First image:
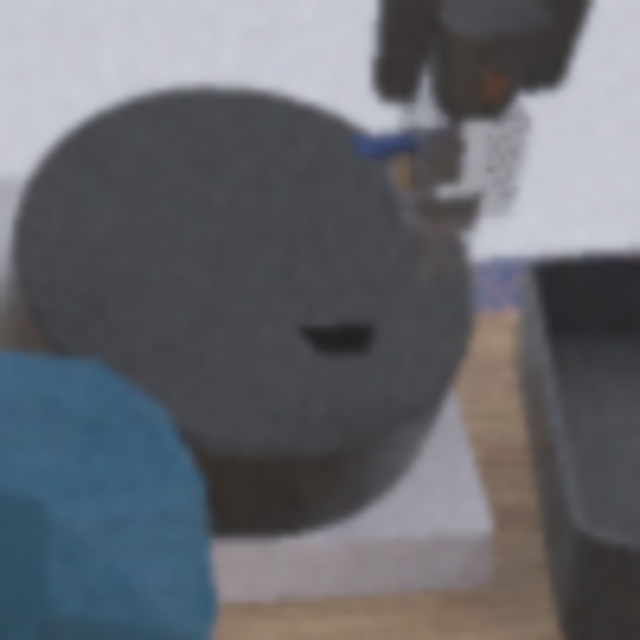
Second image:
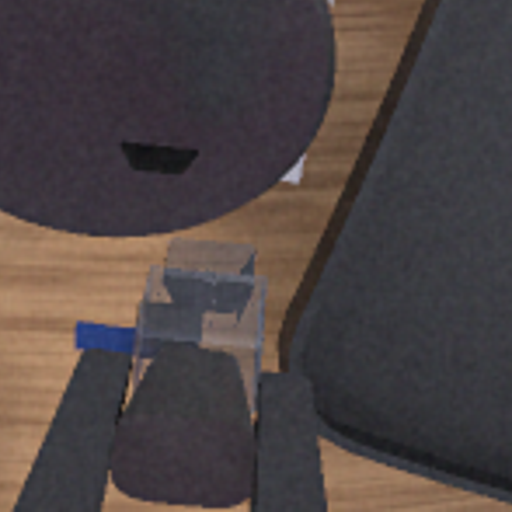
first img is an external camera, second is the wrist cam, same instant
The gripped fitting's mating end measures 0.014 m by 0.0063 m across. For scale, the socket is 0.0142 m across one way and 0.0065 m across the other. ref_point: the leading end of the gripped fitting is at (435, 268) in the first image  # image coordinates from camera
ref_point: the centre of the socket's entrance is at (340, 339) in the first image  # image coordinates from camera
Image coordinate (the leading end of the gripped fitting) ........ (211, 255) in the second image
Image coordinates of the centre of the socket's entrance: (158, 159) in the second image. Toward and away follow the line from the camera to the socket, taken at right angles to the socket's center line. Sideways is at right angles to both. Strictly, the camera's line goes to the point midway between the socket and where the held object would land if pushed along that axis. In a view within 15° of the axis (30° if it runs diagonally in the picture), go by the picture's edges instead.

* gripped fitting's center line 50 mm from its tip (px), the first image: (486, 12)
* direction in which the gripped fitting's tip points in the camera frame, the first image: [-0.03, 0.63, 0.78]
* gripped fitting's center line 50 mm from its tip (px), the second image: (184, 453)
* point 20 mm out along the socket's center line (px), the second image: (150, 233)
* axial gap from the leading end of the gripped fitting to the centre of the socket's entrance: 21.5 mm
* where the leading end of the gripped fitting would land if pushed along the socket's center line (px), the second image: (215, 175)
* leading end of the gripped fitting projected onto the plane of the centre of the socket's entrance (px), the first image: (401, 348)
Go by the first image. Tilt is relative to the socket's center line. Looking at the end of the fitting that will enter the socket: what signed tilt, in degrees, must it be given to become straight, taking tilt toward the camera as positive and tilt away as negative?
-8°
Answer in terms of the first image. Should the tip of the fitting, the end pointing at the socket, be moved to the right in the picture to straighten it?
No
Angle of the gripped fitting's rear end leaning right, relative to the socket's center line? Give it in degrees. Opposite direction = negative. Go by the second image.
-3
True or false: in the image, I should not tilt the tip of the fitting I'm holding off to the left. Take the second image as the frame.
False
